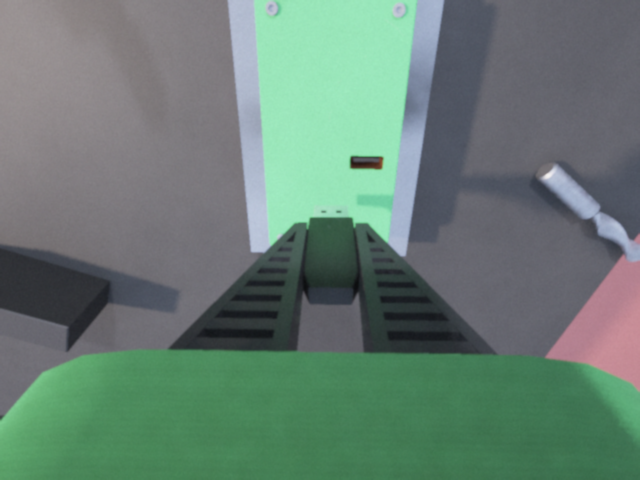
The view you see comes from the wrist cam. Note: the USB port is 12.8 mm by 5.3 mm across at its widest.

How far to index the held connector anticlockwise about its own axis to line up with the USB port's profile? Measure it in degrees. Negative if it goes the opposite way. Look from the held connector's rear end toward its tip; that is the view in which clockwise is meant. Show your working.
Across its tip, its midline runs from (314, 210) to (347, 210)
Matched to the USB port, that would run from (314, 210) to (347, 211)
So it's rolled about 1° anticlockwise
So: -1
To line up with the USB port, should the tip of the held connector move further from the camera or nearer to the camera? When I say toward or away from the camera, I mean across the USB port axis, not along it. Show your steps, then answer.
Tip at (331, 210), USB port at (366, 162)
Gap along the axis ≈ 14.1 mm
Pushed straight in, it lands at (331, 195)
Its miss has a component of 28.3 px further from the camera
Scale that way ≈ 2.45 px/mm
Offset = 28.3 / 2.45 = 11.6 mm
So: Nearer
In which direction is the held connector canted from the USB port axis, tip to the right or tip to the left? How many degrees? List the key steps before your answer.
Tip at (331, 210)
30 mm back along its center line: (330, 253)
If it were straight, that would be at (330, 253)
The difference has a component of 0.0 px to the right
At about 3.41 px/mm, that's 0.0 / 3.41 = 0.0 mm
Its rear end leans asin(0.0 / 30) = 0° that way
So: 0°
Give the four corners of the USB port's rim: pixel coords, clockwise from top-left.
(349, 155), (384, 156), (382, 169), (349, 169)
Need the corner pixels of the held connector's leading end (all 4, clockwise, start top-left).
(314, 204), (347, 205), (347, 216), (314, 216)
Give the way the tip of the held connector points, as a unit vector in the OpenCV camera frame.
[0.03, -0.49, 0.87]
